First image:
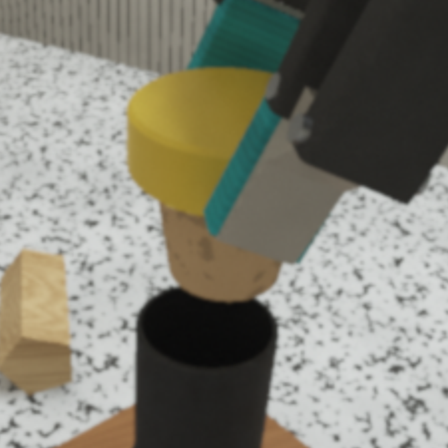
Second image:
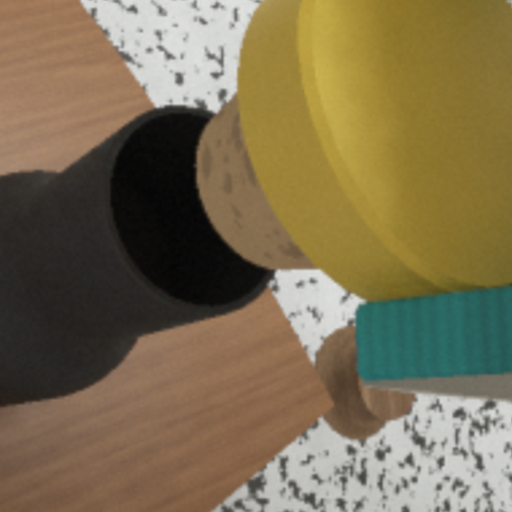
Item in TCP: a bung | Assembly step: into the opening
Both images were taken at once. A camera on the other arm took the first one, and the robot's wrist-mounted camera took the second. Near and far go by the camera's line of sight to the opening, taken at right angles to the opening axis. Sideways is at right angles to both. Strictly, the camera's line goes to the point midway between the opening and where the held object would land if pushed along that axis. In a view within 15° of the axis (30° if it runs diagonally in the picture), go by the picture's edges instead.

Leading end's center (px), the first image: (224, 267)
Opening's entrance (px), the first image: (207, 324)
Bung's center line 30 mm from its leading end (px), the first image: (233, 142)
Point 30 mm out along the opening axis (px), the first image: (215, 210)
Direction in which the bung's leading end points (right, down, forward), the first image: [0.01, 0.73, 0.69]
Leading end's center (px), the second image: (270, 183)
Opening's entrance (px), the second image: (199, 207)
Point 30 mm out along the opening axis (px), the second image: (314, 153)
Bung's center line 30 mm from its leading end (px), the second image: (409, 121)
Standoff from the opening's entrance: 15.6 mm
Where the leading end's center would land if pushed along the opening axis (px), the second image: (214, 209)
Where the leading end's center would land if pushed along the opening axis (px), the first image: (219, 323)

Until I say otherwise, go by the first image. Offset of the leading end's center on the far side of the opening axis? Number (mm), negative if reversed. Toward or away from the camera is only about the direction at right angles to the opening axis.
0.5

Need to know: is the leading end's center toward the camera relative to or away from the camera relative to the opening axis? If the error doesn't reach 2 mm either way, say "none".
none

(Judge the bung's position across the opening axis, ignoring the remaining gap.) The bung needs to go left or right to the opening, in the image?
Left
